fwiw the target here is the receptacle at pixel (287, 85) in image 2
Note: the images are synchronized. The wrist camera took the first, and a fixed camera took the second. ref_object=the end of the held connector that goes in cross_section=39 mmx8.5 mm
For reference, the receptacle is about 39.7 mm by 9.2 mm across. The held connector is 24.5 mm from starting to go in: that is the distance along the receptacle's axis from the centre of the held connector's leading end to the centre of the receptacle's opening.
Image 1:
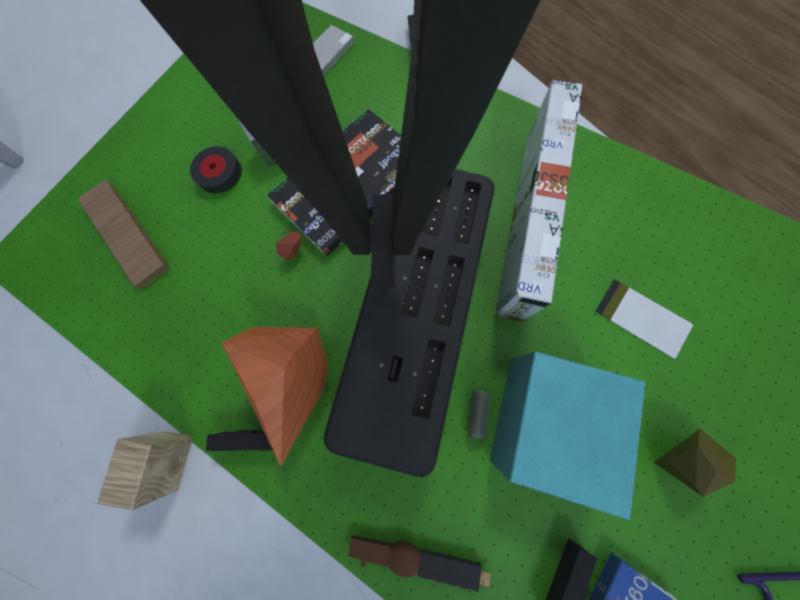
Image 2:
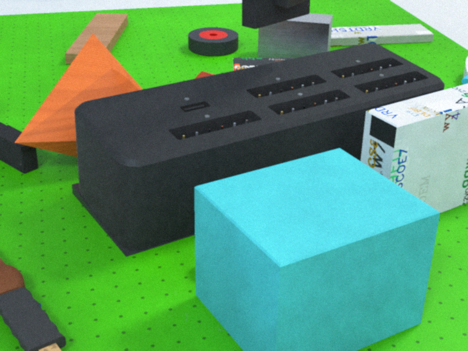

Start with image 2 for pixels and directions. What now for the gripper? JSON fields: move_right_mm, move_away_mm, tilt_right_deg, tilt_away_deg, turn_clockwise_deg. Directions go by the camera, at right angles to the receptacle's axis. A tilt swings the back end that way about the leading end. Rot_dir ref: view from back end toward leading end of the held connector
{"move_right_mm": 7.8, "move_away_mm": -17.1, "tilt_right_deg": 4, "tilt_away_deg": -6, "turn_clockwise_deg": 15}

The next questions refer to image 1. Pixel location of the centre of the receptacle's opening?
(418, 281)

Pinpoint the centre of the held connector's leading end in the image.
(386, 249)

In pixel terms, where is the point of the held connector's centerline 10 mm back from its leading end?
(383, 239)

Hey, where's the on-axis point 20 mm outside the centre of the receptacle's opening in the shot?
(421, 269)

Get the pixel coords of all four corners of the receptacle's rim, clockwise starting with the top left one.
(418, 246), (434, 250), (417, 318), (400, 314)

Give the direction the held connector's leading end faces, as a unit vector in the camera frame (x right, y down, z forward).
[0.10, 0.28, 0.96]

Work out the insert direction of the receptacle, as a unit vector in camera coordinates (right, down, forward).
[-0.02, 0.23, 0.97]

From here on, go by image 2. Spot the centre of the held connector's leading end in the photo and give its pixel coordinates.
(276, 19)

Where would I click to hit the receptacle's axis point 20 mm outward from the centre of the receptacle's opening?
(291, 44)

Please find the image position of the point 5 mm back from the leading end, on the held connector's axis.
(276, 8)

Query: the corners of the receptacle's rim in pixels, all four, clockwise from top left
(245, 89), (315, 74), (327, 81), (256, 98)

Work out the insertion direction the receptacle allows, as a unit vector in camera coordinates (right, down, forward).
[-0.06, 0.84, 0.54]

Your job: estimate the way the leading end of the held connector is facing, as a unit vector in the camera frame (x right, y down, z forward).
[0.00, 0.90, 0.44]

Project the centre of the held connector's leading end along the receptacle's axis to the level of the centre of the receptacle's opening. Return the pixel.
(272, 68)

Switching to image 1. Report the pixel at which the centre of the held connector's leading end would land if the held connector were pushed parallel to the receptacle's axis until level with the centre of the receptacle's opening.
(387, 266)

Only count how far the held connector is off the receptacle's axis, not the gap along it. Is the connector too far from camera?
Yes
